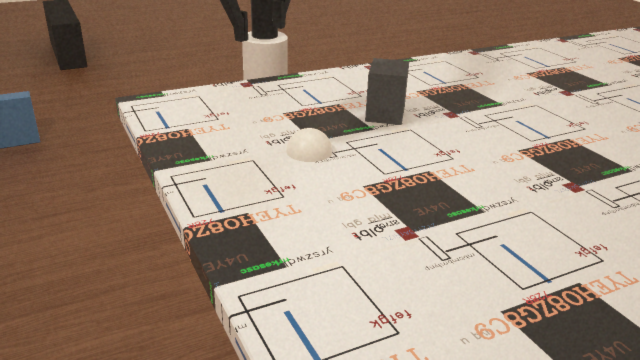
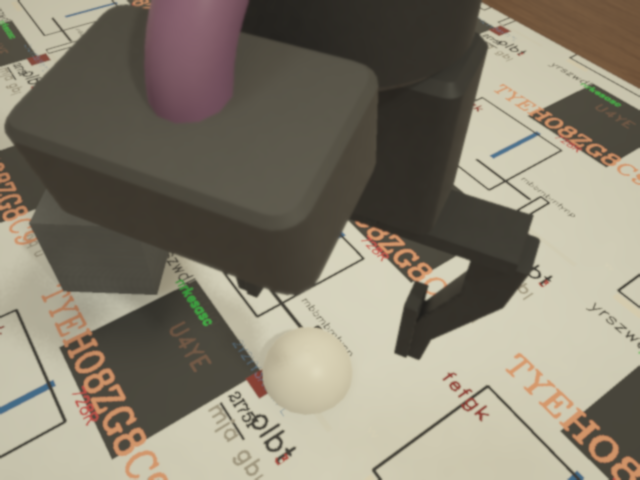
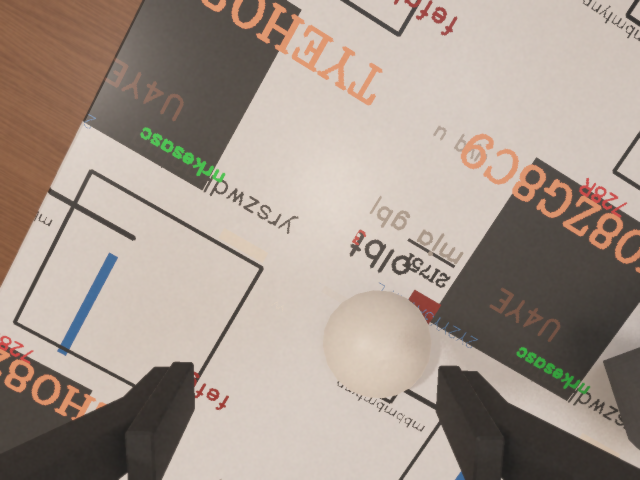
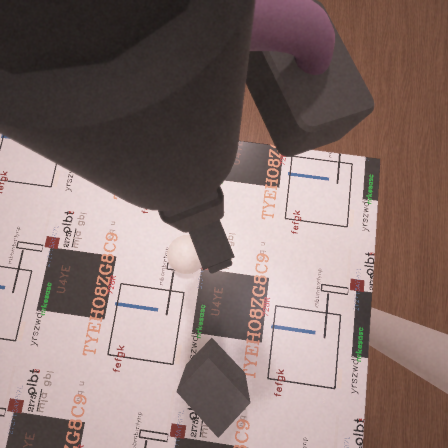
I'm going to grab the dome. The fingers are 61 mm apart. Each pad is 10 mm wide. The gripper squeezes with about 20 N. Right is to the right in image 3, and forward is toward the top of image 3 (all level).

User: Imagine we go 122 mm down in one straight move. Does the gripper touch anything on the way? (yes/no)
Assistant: no
